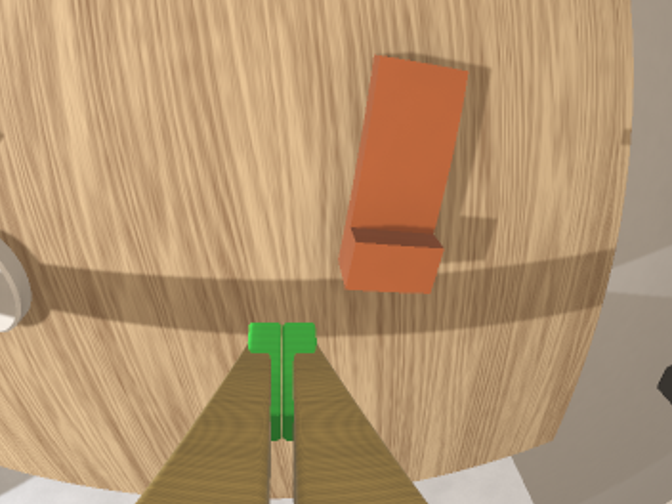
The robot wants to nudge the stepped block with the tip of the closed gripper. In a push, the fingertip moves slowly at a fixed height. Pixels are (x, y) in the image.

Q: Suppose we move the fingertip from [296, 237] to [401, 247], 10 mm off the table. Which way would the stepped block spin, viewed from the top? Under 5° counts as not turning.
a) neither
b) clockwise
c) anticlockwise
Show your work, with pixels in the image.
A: In the image, it goes mostly right.
The center of mass is at [399, 192].
The push's line passes below the center of mass.
Pushing right, below the center of mass, turns it counterclockwise.
Answer: c
